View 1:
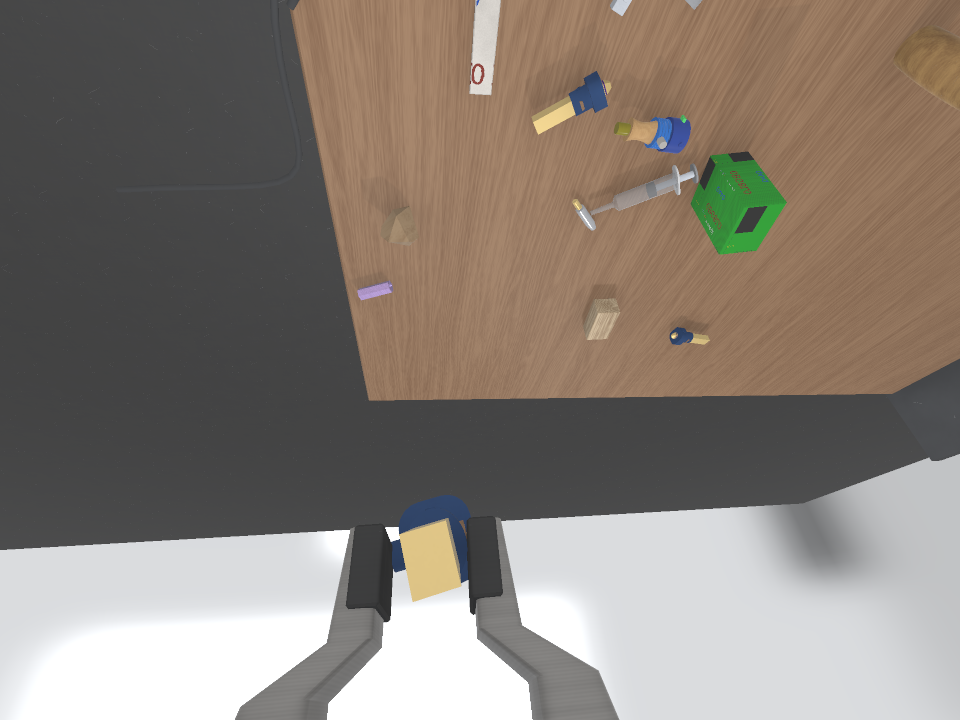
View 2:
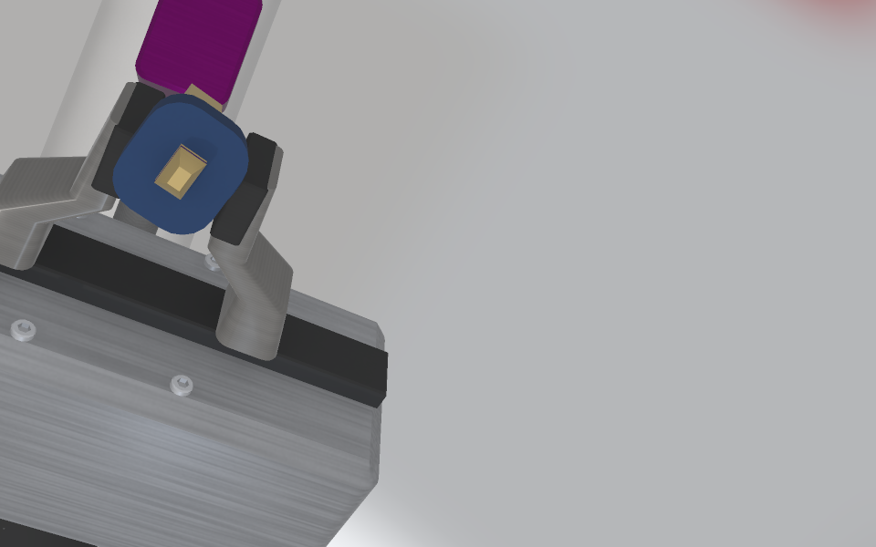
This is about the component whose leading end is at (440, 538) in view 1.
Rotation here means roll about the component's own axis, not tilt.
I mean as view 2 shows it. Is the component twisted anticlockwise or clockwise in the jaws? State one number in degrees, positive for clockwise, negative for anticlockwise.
12
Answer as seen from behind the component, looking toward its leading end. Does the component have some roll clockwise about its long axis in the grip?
No
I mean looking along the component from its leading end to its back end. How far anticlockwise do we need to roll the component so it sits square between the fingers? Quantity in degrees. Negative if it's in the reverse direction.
12
